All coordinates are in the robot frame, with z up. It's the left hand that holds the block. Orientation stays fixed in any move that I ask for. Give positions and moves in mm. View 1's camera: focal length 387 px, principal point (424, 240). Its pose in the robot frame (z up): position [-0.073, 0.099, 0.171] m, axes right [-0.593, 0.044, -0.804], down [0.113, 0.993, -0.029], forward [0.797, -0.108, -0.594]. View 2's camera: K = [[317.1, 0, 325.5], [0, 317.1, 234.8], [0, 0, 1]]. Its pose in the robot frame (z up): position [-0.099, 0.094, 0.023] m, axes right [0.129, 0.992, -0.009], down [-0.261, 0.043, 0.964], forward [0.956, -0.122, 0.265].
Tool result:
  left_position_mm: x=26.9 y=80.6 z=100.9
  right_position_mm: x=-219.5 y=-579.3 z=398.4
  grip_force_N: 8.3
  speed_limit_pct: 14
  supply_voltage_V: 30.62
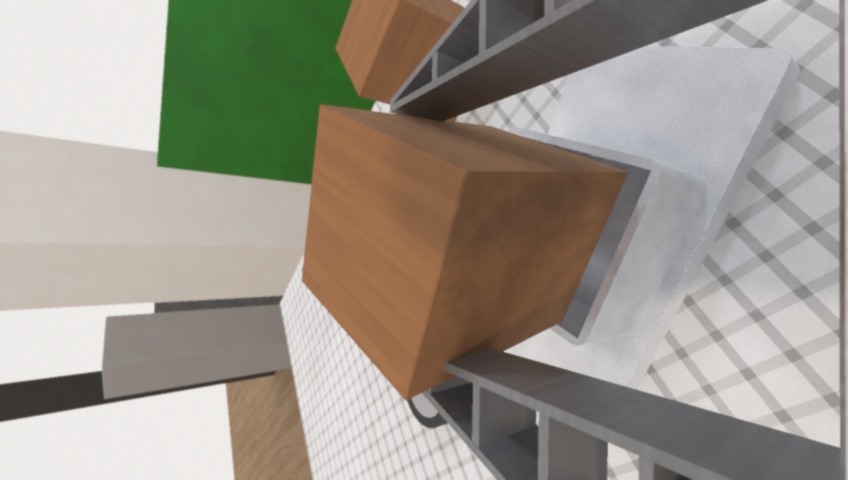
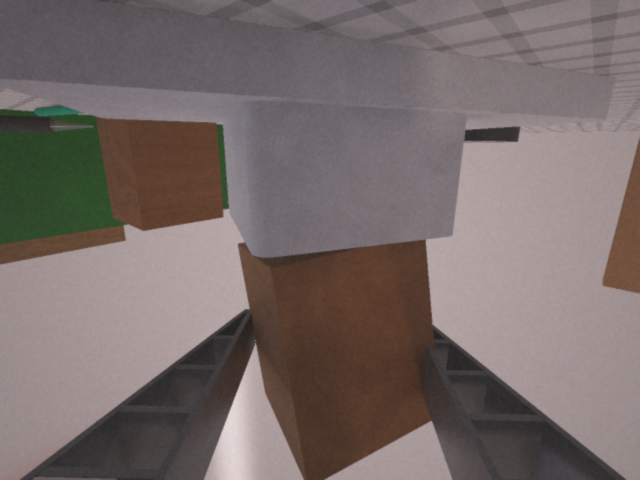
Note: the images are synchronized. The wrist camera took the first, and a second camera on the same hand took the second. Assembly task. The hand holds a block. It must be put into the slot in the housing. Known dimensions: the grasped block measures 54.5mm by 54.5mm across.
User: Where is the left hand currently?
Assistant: x=26.9 y=80.6 z=100.9
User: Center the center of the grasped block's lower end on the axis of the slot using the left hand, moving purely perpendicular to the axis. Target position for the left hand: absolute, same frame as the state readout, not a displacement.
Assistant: x=25.5 y=83.3 z=100.9
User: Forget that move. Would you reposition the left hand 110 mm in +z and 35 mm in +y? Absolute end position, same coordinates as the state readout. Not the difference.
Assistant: x=26.9 y=115.6 z=210.9
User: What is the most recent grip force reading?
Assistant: 8.3 N
